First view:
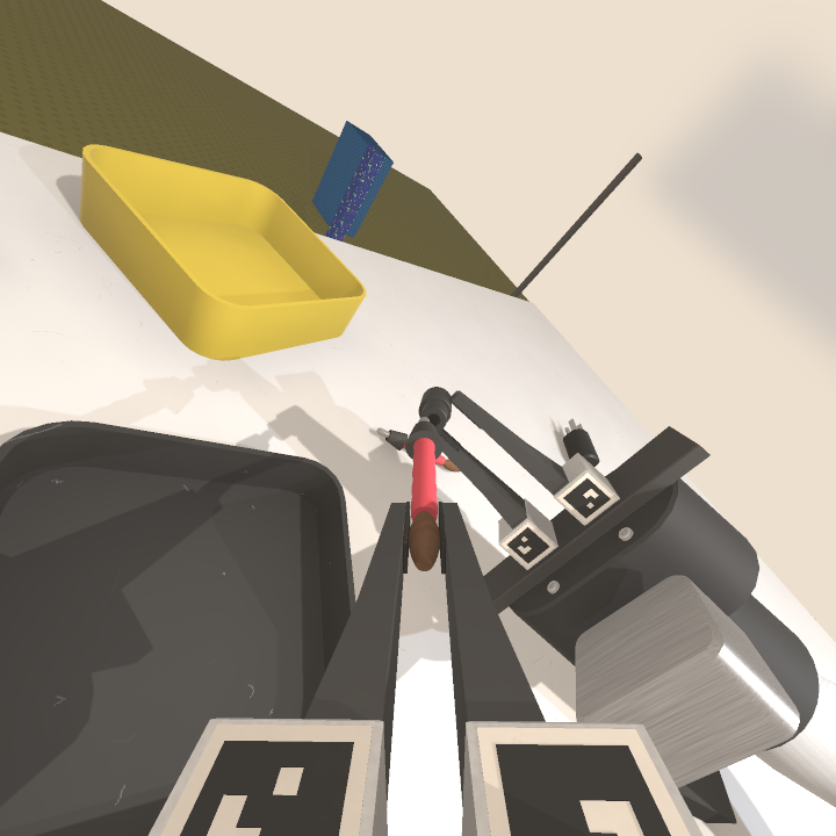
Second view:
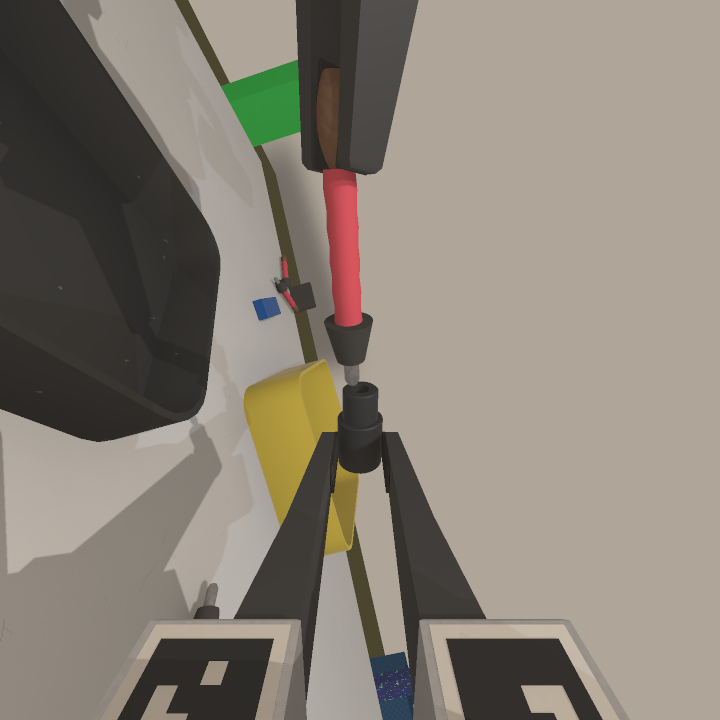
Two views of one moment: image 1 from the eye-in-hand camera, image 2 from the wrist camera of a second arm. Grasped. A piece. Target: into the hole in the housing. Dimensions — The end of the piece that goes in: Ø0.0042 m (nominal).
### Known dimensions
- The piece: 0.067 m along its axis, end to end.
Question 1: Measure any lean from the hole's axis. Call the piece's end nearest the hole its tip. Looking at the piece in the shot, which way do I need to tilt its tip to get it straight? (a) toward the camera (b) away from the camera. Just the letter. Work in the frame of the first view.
b

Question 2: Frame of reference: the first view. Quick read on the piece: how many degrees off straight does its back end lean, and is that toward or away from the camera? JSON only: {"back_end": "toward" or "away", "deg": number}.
{"back_end": "away", "deg": 7}

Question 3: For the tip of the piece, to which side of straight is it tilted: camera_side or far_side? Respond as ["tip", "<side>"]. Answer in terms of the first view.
["tip", "camera_side"]

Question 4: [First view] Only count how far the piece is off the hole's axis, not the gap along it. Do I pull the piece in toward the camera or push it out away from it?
Pull it in toward the camera, 0.6 mm.

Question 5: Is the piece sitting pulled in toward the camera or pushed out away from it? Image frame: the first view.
Pushed out away from the camera, 0.6 mm.

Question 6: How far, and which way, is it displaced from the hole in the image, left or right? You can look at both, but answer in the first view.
3.4 mm left

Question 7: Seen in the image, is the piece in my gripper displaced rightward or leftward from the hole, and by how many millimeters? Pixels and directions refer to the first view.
Leftward, 3.4 mm

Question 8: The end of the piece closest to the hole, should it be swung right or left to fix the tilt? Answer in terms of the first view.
It should be swung right.
